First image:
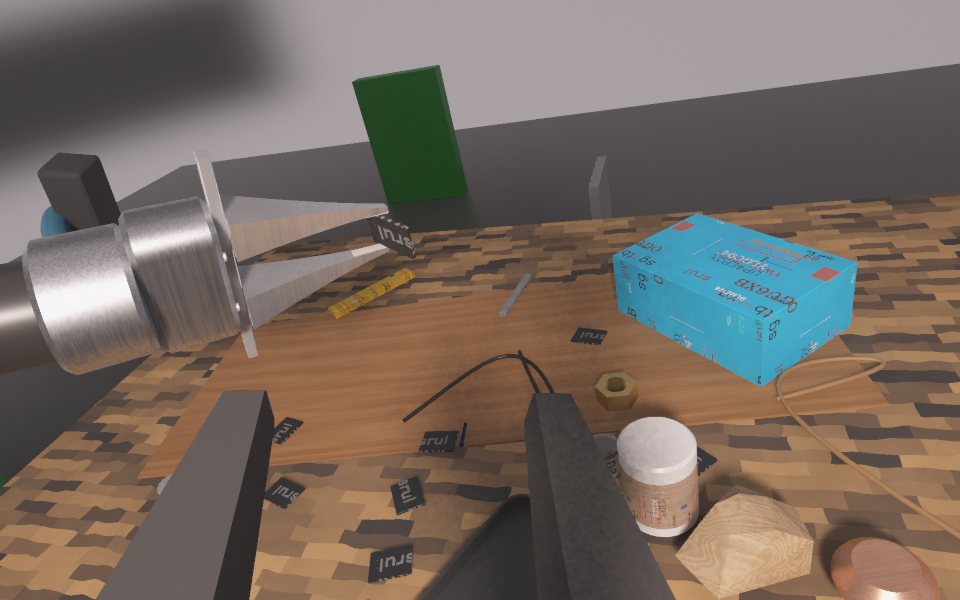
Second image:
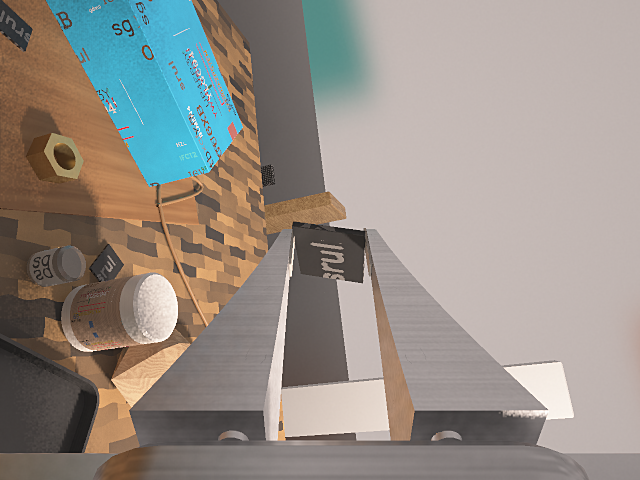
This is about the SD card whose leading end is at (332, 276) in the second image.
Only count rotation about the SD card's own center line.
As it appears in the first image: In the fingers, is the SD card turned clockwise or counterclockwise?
Counterclockwise
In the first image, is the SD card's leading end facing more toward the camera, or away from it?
Toward
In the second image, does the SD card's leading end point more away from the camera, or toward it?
Away
